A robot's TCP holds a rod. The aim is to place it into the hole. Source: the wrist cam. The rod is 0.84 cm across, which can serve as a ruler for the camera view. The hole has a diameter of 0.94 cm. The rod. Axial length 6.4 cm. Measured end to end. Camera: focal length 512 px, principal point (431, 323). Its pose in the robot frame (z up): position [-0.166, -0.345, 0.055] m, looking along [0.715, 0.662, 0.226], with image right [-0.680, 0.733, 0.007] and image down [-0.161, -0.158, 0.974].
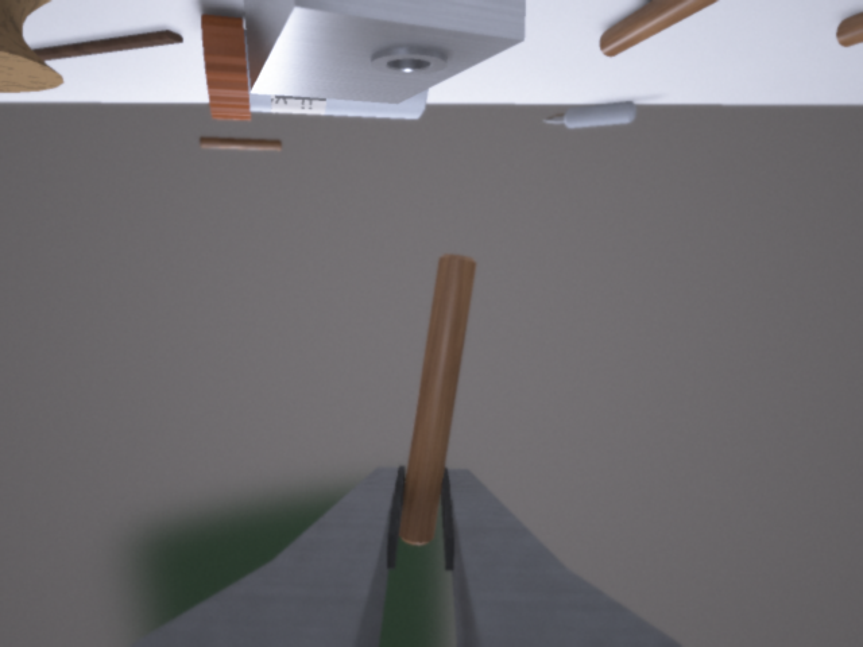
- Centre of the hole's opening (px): (408, 65)
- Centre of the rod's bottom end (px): (458, 256)
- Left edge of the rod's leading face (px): (444, 254)
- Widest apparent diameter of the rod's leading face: 29 px
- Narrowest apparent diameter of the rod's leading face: 3 px

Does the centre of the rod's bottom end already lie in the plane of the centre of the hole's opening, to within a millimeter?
No
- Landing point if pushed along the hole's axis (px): (459, 59)
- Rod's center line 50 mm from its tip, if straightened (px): (457, 463)

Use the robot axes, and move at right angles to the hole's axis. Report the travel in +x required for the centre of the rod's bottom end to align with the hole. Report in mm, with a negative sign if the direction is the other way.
+10.2

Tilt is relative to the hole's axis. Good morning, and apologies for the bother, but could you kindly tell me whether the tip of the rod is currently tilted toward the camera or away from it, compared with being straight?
Away

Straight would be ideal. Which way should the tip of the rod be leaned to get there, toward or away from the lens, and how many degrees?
Toward the lens, 10°

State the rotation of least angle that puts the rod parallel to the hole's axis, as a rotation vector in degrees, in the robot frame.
[-13, 1, 0]

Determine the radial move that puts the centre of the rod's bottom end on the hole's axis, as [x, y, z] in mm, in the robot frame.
[10.2, -4.8, 0.0]

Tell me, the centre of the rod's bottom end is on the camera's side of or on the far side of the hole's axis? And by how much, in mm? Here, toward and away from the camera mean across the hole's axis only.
Camera's side, 4.2 mm

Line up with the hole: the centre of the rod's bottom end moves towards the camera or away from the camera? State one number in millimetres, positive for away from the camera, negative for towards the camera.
+4.2

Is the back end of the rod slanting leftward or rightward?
It slants leftward.

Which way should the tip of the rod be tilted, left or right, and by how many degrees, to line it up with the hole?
Left, 9 degrees

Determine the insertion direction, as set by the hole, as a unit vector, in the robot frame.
[0.00, 0.00, -1.00]

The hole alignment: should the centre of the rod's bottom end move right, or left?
Left
